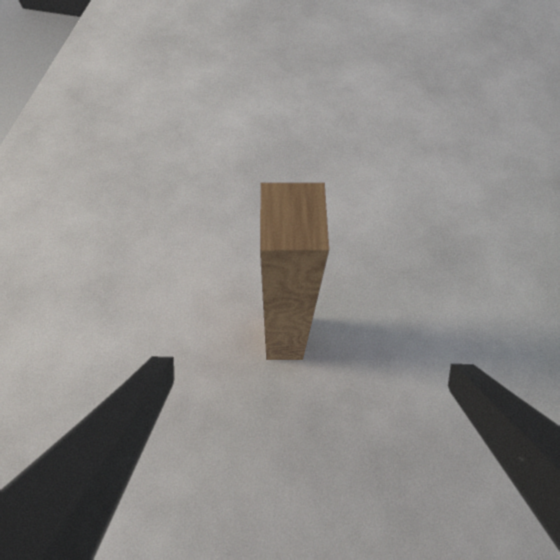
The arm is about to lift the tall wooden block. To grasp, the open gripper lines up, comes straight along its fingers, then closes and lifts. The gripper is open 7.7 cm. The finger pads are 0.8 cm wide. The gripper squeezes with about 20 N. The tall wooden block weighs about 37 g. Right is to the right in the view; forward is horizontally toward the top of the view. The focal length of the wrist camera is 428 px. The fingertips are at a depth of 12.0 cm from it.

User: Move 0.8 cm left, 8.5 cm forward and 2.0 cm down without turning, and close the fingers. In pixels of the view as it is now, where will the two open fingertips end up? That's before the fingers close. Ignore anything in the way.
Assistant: (188, 172) and (376, 177)

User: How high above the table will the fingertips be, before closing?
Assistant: 9.3 cm

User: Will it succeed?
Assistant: Yes

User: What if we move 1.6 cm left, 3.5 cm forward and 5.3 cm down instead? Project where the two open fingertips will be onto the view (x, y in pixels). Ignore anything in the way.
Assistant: (171, 317) and (351, 321)

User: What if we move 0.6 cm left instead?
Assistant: (152, 367) and (427, 374)

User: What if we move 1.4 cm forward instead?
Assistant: (179, 320) and (441, 327)

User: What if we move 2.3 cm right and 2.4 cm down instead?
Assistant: (260, 385) and (492, 391)

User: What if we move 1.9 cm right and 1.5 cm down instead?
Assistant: (246, 379) and (493, 385)

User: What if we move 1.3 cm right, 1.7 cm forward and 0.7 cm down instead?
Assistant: (226, 318) and (471, 324)

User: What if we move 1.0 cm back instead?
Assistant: (170, 405) and (455, 412)
